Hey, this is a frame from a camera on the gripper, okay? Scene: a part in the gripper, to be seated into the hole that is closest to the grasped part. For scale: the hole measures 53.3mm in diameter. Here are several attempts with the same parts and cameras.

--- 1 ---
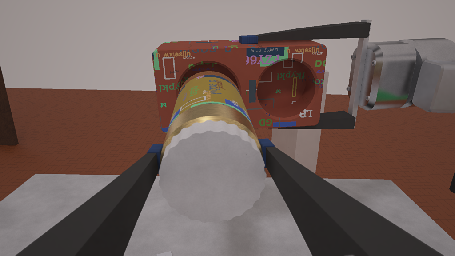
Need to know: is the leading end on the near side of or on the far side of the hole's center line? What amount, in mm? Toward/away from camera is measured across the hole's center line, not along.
0.0 mm

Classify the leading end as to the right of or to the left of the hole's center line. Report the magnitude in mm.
0.0 mm
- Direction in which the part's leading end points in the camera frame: [-0.07, -0.39, 0.92]

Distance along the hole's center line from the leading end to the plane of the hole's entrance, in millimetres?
Can't tell exactly at this size: probably 13 to 40 mm. A closer look would help.

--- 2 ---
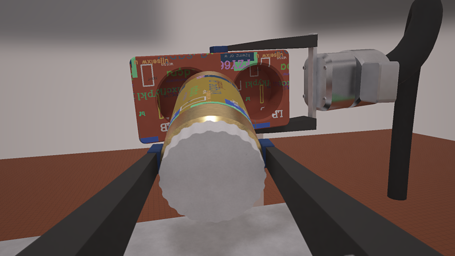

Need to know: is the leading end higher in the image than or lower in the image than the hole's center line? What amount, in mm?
Higher, 1.1 mm

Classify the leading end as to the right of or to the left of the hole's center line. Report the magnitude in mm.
Right, 11.7 mm
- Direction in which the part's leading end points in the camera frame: [-0.07, -0.39, 0.92]

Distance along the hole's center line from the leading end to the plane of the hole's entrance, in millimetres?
Can't tell exactly from nearly end-on: probably 21 to 48 mm. A side view would help.

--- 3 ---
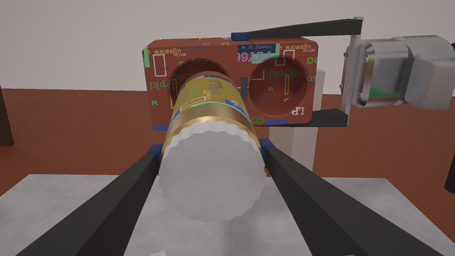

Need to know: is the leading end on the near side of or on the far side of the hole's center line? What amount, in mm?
Far side, 2.6 mm

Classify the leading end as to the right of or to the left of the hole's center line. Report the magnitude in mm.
Right, 7.4 mm
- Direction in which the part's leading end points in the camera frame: [-0.07, -0.39, 0.92]

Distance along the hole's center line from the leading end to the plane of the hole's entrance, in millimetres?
Can't tell exactly at this size: probably 12 to 39 mm. A closer look would help.

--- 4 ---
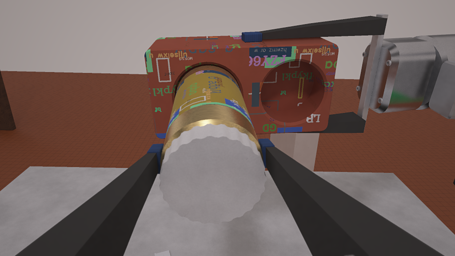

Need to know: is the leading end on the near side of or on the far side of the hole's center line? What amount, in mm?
Near side, 1.2 mm

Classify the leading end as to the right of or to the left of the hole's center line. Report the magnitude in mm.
Right, 0.5 mm
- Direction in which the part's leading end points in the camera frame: [-0.08, -0.44, 0.90]
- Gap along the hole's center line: 0.3 mm

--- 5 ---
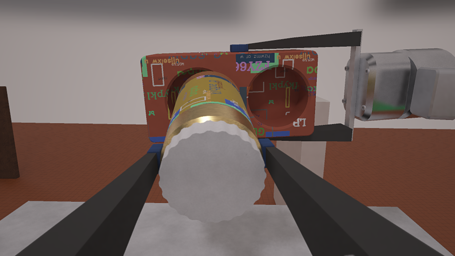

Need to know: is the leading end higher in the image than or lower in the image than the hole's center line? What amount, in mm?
Higher, 2.4 mm

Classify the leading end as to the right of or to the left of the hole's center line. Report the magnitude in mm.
Right, 9.4 mm
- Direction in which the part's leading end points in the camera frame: [-0.07, -0.39, 0.92]

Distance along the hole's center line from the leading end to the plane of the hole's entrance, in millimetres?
Can't tell exactly from nearly end-on: probably 5 to 31 mm. A side view would help.

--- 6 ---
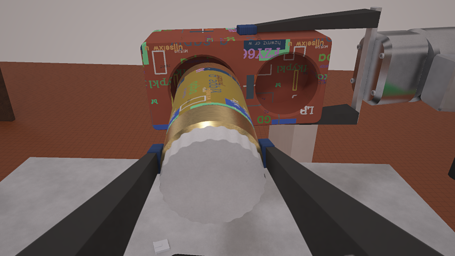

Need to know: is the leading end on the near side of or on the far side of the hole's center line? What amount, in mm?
Far side, 0.4 mm

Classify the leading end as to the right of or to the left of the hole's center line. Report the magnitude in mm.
Right, 4.5 mm
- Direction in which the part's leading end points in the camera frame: [-0.07, -0.46, 0.88]
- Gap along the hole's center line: 7.4 mm

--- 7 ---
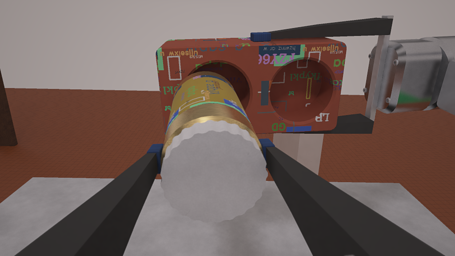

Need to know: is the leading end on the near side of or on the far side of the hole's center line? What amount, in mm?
Far side, 3.9 mm

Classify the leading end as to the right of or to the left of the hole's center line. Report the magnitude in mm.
Left, 10.2 mm
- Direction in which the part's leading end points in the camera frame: [-0.11, -0.38, 0.92]

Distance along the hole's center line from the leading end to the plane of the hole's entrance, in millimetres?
Can't tell exactly at this size: probably 0 to 17 mm. A closer look would help.

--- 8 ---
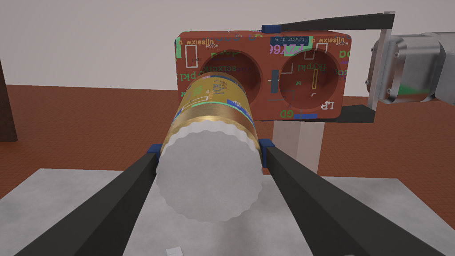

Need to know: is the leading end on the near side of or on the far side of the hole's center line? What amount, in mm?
Far side, 7.0 mm

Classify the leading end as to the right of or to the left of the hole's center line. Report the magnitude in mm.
Left, 15.3 mm
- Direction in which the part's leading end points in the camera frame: [-0.01, -0.38, 0.92]

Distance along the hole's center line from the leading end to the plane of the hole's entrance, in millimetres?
Can't tell exactly from nearly end-on: probably 11 to 37 mm. A side view would help.
